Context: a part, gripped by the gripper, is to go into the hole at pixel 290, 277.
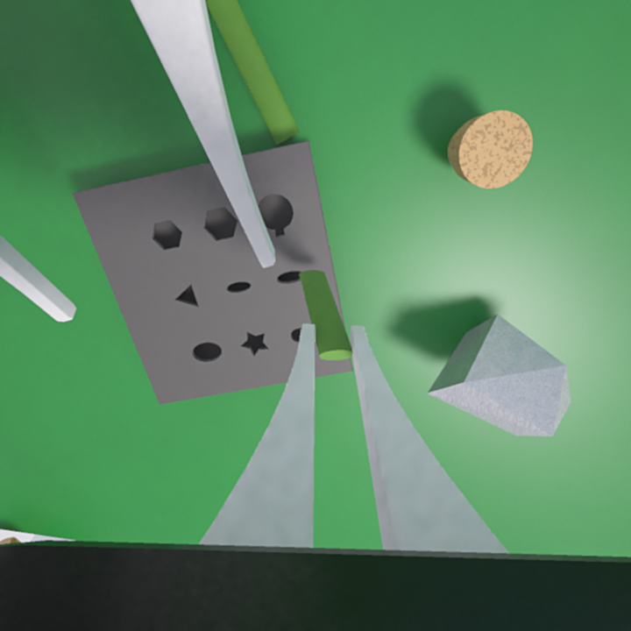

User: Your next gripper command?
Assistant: Swing the part's back end 10° to the left and 9° toward the viewer, pivoting on its tip. Turn it 14° anticlockwise, as seen from its back end. Move the part 10.1 mm to the left and 5.8 mm away from the viewer. Then guide it straight in.

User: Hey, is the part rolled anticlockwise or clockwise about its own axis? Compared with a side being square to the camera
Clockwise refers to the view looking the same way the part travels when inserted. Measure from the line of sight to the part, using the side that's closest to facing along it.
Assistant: clockwise

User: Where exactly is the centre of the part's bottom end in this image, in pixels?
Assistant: (312, 274)

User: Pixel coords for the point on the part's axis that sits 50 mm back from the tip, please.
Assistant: (331, 336)

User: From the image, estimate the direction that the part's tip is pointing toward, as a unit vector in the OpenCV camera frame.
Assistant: [-0.14, -0.54, 0.83]

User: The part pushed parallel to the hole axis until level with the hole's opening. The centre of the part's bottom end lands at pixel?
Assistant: (312, 268)
